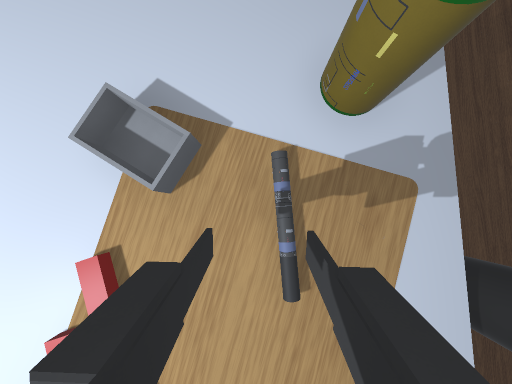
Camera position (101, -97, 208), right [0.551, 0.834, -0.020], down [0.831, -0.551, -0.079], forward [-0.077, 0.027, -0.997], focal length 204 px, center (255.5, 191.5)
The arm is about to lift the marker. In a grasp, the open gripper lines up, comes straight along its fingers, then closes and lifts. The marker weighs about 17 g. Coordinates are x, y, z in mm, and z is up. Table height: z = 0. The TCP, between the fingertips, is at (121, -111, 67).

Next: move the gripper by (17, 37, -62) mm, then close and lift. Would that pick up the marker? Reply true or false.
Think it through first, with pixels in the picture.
Open fingertips: (268, 224) and (333, 226)
Their height above the table: 5 mm
Way in: clear.
The fingers overlap it by 14 mm from their tips.
Width at the pads: 16 mm
Once gripped, the pads press on it head-on.
Weight: about 17 g
Center of mass: (285, 223)
The pads can hold that.
Answer: true
